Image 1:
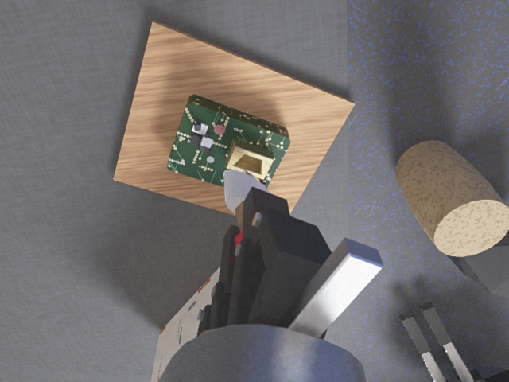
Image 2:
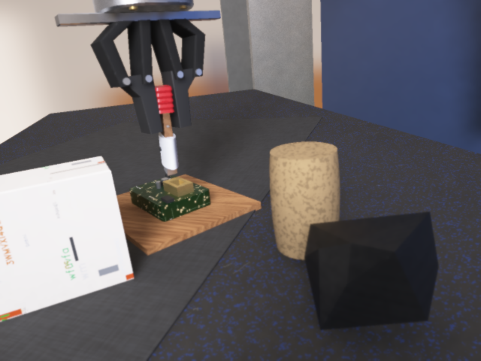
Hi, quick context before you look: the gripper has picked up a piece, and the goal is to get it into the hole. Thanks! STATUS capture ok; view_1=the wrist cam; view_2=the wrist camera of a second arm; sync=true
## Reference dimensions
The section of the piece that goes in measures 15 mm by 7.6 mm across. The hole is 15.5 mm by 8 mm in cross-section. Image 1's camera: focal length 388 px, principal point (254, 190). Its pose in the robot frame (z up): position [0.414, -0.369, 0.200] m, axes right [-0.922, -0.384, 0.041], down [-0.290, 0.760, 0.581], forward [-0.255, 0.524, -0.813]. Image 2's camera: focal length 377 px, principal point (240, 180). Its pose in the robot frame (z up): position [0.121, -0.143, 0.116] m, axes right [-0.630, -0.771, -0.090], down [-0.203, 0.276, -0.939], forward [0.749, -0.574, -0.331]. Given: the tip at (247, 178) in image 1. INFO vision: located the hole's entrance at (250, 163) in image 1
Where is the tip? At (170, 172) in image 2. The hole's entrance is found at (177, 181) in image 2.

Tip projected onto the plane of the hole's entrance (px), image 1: (246, 169)
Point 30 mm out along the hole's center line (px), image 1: (252, 197)
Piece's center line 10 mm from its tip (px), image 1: (248, 190)

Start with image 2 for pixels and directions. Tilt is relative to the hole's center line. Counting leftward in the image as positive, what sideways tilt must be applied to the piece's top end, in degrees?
3°
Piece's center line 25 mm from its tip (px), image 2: (167, 139)

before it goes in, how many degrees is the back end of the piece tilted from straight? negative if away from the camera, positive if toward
+2°
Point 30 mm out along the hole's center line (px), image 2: (171, 143)
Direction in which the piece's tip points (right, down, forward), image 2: [0.04, 0.93, 0.35]

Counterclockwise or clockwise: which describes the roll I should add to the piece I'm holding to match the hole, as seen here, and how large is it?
Counterclockwise, 18°.
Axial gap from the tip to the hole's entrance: 8.8 mm
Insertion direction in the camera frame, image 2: [0.09, 0.94, 0.33]

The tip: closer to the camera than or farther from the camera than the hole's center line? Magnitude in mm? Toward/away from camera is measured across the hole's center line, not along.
1.8 mm closer

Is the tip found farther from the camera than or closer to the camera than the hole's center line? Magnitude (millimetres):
1.8 mm closer
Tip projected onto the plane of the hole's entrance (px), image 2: (172, 183)

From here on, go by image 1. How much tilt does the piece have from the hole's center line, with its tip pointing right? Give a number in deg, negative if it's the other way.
-3
